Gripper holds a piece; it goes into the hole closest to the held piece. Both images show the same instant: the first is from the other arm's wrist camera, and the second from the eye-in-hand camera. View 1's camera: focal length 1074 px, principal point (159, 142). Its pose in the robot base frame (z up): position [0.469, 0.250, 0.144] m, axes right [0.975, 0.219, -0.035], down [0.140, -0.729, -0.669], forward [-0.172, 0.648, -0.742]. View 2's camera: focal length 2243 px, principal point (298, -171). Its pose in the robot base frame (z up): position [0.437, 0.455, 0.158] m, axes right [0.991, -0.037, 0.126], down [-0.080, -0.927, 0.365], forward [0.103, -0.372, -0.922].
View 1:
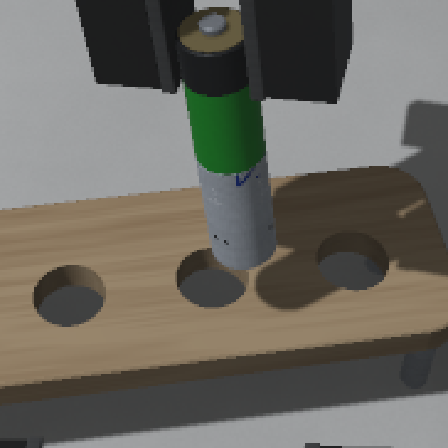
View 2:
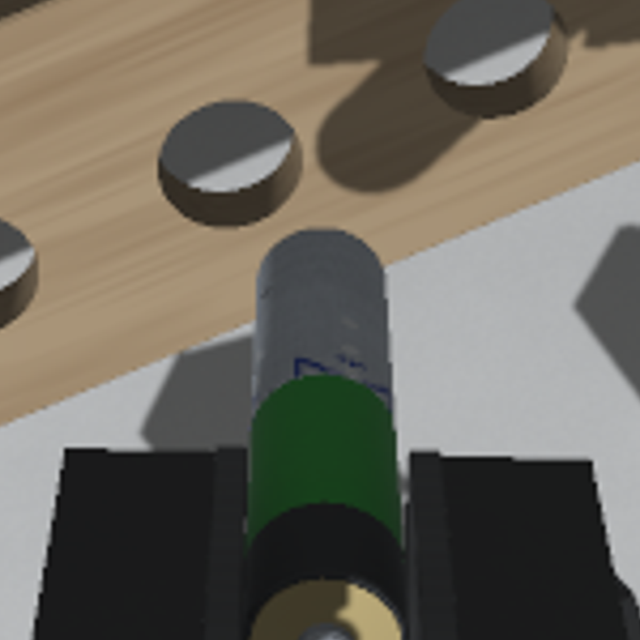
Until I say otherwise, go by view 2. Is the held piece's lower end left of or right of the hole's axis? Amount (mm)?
right, 5.3 mm
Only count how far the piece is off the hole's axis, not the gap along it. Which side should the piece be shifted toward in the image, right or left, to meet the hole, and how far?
Left, 5.3 mm
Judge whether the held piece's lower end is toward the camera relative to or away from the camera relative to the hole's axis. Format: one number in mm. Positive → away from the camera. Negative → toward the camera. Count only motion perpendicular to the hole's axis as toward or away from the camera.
3.9
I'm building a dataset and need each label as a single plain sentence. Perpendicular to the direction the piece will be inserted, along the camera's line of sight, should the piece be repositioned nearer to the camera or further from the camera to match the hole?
It should be repositioned nearer to the camera.
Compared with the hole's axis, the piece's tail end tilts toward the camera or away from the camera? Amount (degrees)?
toward, 4°
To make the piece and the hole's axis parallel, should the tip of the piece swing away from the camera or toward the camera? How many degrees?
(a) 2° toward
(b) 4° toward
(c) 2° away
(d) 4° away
b
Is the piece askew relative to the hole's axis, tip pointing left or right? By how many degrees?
right, 7°
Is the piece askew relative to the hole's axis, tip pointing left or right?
right
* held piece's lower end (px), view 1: (244, 246)
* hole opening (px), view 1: (212, 277)
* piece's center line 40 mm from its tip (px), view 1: (216, 52)
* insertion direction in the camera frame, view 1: [0.03, 0.67, 0.74]
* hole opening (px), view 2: (230, 164)
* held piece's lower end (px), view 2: (321, 282)
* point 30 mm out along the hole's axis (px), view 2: (270, 369)
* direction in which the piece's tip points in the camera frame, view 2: [0.00, -0.32, 0.95]
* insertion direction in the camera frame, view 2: [-0.13, -0.37, 0.92]
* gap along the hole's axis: 14.7 mm
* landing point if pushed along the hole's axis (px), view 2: (298, 189)
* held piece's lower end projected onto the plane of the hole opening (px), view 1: (242, 297)
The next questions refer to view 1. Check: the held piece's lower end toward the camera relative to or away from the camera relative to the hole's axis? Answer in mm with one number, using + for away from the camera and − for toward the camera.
-4.0
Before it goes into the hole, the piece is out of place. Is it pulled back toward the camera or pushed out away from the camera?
Pulled back
